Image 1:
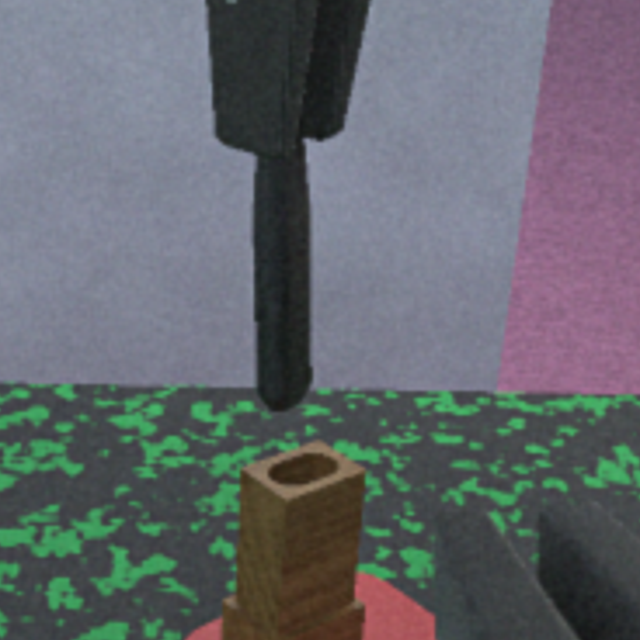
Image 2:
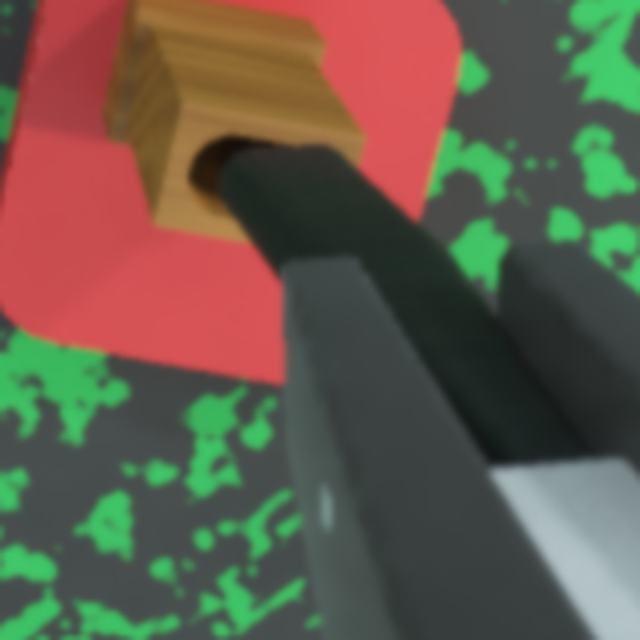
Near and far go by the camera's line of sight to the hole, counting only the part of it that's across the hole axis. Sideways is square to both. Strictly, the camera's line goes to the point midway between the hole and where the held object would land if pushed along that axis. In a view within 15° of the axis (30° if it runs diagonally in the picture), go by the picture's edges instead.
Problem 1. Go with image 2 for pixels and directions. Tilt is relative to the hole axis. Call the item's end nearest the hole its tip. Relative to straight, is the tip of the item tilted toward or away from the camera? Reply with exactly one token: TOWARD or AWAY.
AWAY
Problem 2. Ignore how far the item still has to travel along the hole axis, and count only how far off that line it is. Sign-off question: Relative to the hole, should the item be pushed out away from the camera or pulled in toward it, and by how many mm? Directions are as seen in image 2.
Out away from the camera, 6 mm
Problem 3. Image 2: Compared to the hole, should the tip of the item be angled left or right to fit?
Right.
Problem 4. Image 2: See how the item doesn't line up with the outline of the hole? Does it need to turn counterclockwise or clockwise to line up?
clockwise
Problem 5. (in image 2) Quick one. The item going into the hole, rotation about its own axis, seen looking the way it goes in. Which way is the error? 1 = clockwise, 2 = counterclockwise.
2
